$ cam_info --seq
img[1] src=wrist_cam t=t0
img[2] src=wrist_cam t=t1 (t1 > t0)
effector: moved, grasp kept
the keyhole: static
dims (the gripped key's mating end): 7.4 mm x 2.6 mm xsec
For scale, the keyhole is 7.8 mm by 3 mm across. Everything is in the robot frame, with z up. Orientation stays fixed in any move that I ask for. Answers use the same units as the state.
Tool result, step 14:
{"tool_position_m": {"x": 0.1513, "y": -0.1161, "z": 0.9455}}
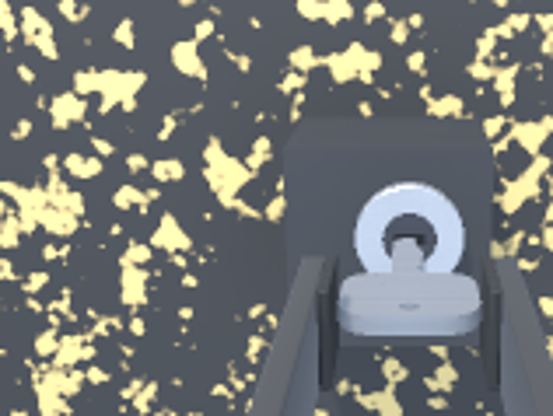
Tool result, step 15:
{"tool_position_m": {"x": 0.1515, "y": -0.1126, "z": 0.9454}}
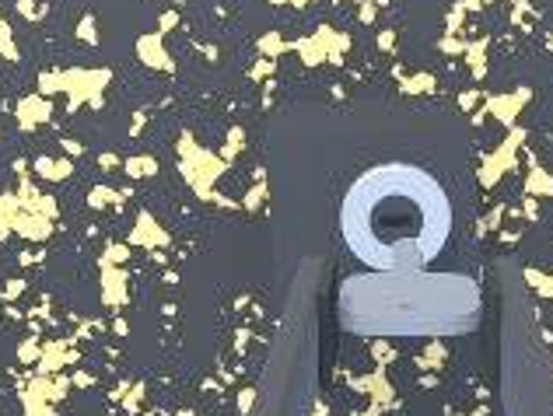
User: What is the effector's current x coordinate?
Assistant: 0.1515 m
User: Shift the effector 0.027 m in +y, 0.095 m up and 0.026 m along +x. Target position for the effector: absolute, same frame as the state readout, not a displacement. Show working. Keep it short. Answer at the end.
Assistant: Now at {"x": 0.1515, "y": -0.1126, "z": 0.9454}
Move by {"x": 0.0260, "y": 0.0270, "z": 0.0950}
x: 0.1515 + 0.0260 = 0.1775
y: -0.1126 + 0.0270 = -0.0856
z: 0.9454 + 0.0950 = 1.0404
=> {"x": 0.1775, "y": -0.0856, "z": 1.0404}
